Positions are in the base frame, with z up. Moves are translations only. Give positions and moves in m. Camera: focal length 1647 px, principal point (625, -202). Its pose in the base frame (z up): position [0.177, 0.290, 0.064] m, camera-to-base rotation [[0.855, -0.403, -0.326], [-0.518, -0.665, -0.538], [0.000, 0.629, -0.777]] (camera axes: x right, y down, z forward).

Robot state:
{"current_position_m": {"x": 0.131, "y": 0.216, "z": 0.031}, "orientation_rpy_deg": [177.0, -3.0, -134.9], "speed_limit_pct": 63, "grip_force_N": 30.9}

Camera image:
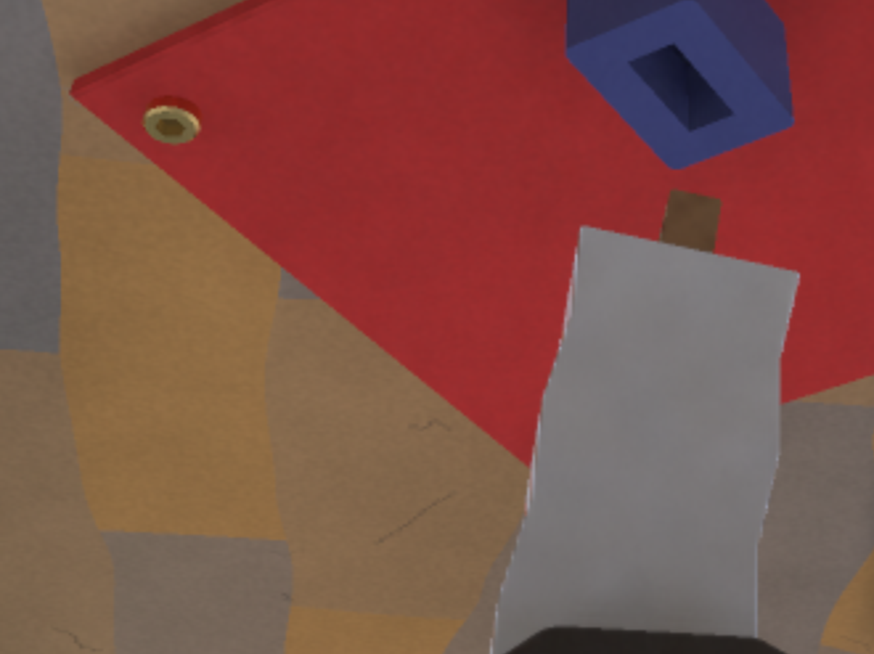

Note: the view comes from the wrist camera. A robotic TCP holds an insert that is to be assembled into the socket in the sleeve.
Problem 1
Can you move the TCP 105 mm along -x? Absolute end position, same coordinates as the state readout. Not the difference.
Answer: {"x": 0.026, "y": 0.216, "z": 0.031}
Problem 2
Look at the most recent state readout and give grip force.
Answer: 30.9 N
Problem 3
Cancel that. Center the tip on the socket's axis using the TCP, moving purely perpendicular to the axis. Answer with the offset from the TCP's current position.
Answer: {"x": 0.000, "y": 0.000, "z": 0.000}
